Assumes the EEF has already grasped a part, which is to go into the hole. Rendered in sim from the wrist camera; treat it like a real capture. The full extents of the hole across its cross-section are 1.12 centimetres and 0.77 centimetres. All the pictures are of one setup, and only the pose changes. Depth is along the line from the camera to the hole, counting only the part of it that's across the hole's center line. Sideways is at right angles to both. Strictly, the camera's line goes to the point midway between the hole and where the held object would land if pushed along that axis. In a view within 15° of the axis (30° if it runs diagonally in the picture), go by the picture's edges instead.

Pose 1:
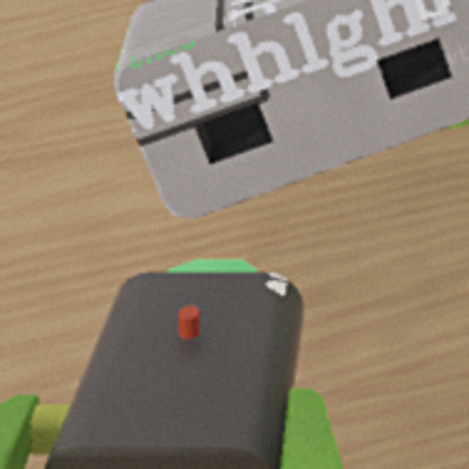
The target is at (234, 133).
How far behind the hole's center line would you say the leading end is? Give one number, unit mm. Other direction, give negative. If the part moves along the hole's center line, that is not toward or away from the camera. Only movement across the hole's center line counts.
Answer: -3.5
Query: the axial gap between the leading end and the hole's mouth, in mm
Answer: 46.2

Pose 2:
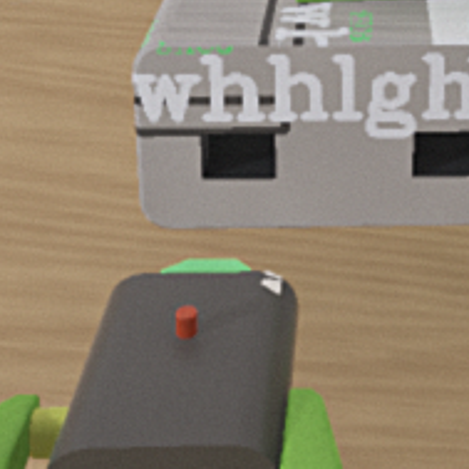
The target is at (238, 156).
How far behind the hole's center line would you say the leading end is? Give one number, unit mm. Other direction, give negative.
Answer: 0.0
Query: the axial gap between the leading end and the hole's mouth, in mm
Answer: 29.2

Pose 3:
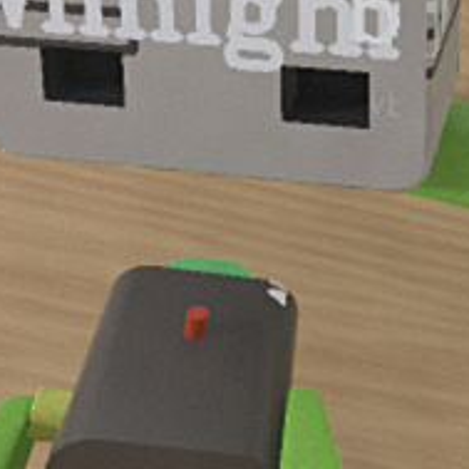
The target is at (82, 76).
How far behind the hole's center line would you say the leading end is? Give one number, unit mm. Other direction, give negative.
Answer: 6.3
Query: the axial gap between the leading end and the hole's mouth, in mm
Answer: 6.4

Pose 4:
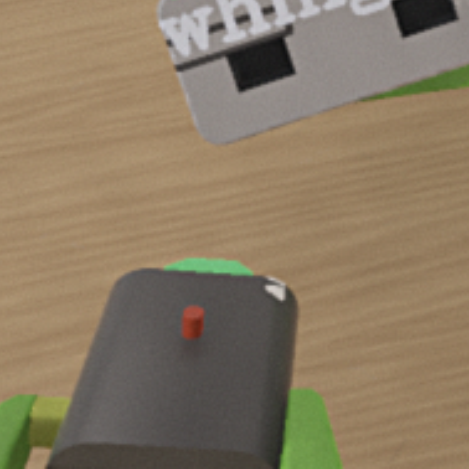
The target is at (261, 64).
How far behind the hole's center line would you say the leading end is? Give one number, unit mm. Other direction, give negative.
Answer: 9.1
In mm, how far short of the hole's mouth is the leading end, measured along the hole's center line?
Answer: Hard to tell when looking along the axis: about 58 to 79 mm. A side view would settle it.
